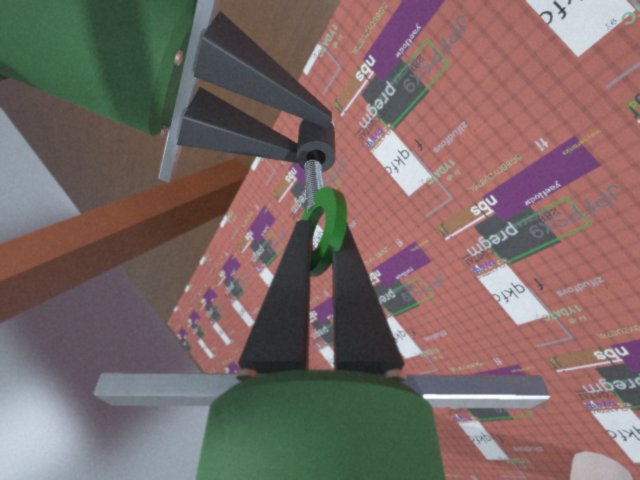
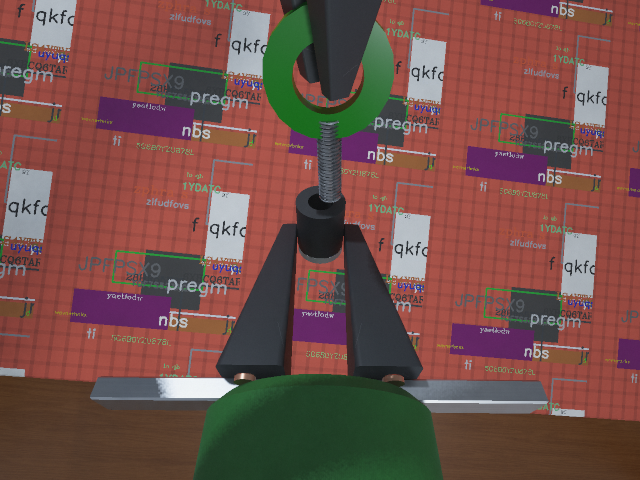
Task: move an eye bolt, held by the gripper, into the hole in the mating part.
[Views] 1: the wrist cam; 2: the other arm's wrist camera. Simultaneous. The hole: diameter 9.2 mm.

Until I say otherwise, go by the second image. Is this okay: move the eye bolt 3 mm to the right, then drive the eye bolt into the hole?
No. That move goes the wrong way. Tilt the eye bolt's tail end 2° to the right and 4° nearer to the camera, pivoting on its tip. Move the eye bolt 3 mm to the left. Then push it straight in.
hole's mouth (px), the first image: [316, 157]
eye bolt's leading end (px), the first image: [312, 166]
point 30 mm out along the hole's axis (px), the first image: [315, 203]
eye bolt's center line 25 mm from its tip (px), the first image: [316, 203]
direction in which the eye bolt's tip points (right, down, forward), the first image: [-0.07, -0.76, 0.64]
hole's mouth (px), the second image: [320, 201]
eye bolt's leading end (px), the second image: [330, 196]
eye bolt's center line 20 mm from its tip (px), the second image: [329, 144]
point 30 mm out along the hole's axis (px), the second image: [321, 124]
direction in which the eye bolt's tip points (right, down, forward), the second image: [0.04, 0.72, 0.70]
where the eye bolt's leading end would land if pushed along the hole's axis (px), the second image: [330, 201]
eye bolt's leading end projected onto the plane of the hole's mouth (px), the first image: [312, 163]

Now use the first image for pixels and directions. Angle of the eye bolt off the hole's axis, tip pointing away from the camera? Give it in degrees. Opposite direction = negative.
0

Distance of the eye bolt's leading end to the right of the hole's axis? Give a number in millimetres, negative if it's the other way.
-2

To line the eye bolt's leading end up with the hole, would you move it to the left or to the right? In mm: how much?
2 mm right
